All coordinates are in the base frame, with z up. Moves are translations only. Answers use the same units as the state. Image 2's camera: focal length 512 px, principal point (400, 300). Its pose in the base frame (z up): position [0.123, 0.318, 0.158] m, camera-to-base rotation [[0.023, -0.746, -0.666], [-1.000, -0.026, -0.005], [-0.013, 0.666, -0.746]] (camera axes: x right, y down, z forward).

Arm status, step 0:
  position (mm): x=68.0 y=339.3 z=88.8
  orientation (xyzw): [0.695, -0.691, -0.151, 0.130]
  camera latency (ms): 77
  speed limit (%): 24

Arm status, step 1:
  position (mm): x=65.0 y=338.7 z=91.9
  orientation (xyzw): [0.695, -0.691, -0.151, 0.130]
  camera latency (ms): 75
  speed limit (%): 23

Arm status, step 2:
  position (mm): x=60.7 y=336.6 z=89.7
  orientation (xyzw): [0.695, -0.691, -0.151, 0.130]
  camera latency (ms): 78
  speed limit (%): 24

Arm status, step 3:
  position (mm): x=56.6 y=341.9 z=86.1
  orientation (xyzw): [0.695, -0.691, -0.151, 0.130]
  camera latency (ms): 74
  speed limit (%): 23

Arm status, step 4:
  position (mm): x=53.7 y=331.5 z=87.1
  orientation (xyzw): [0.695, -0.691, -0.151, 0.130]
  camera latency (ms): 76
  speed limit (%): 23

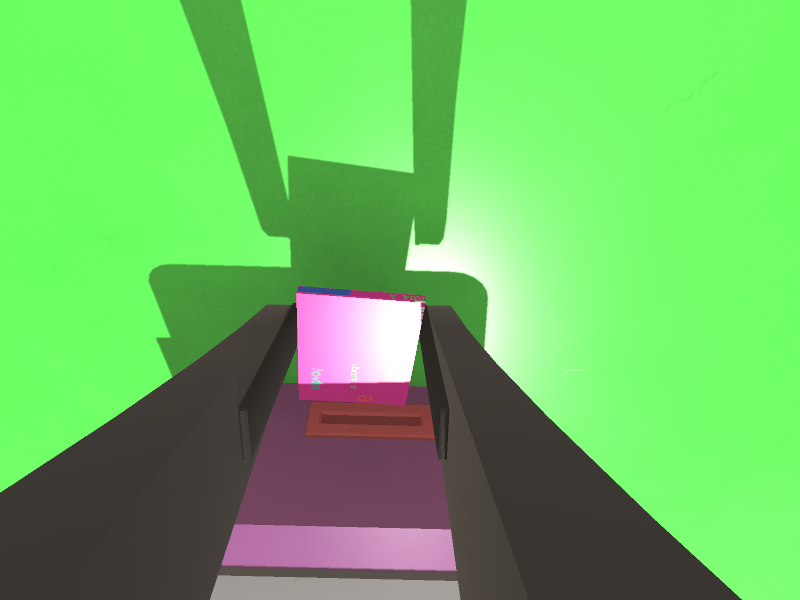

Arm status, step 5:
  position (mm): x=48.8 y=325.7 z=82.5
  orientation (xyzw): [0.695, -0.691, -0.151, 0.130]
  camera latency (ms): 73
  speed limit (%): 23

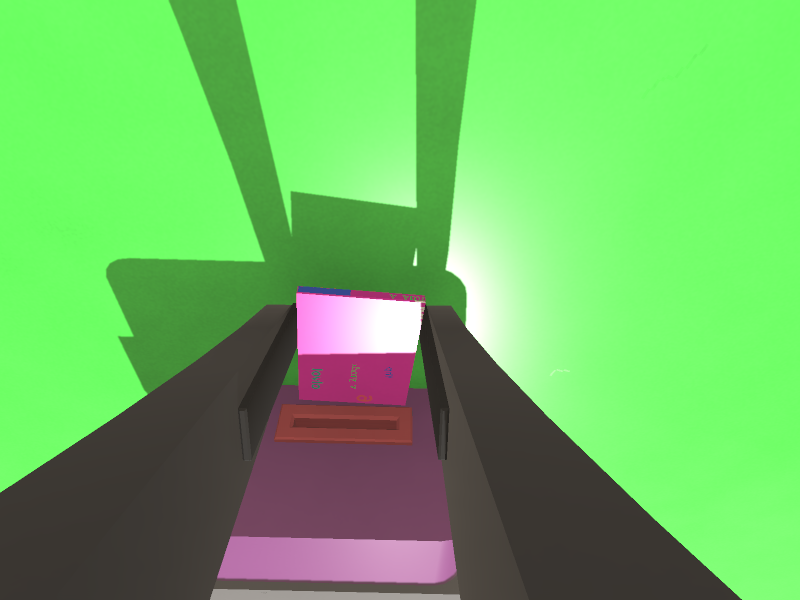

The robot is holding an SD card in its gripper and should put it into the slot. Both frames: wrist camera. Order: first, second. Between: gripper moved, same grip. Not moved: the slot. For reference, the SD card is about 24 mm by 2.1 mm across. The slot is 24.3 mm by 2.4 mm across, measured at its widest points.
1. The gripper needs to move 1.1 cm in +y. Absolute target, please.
x=48.8 y=336.7 z=82.5

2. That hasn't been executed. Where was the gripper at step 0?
x=68.0 y=339.3 z=88.8
